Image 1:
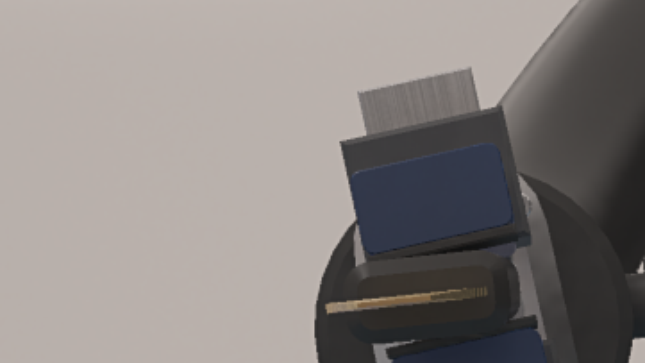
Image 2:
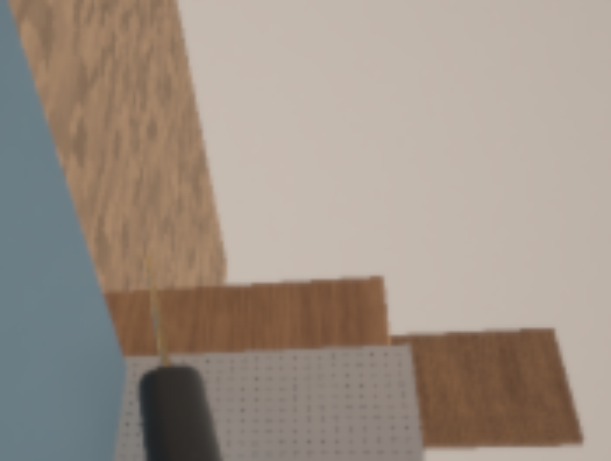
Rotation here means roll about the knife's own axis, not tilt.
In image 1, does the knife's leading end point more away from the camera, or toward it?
Toward
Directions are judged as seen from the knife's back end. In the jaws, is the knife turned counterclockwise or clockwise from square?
Counterclockwise
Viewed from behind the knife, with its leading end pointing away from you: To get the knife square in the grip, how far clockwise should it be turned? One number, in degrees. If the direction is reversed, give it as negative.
6.7
